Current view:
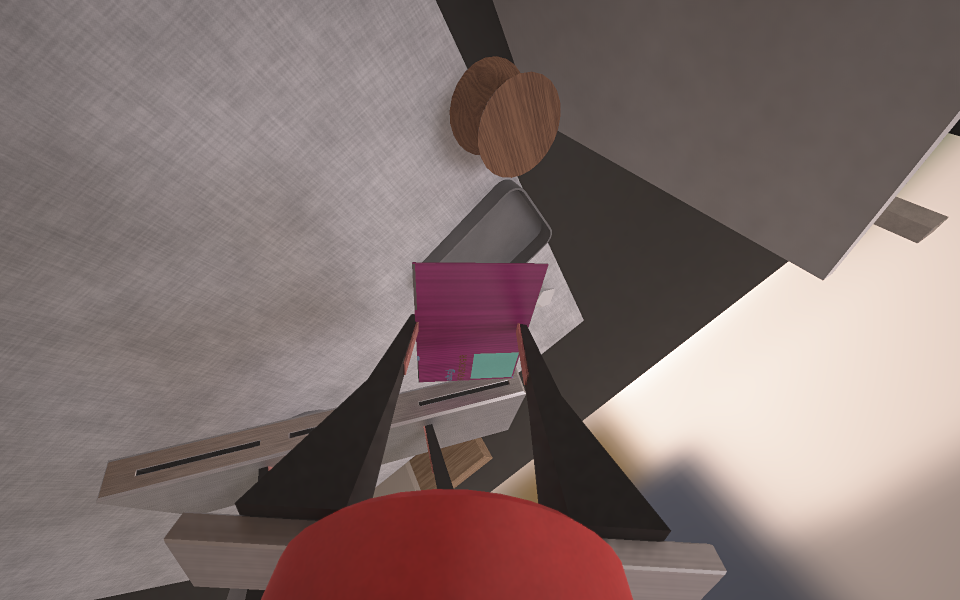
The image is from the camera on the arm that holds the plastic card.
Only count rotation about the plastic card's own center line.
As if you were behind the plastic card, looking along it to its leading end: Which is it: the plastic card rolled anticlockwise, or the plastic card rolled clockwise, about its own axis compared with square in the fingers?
anticlockwise
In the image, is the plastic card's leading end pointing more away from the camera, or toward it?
away
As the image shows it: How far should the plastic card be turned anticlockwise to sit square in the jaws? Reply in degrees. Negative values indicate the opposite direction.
-8.4
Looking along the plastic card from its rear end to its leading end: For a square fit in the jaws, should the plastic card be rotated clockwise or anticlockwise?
clockwise
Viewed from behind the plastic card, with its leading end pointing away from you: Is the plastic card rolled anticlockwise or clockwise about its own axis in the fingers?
anticlockwise
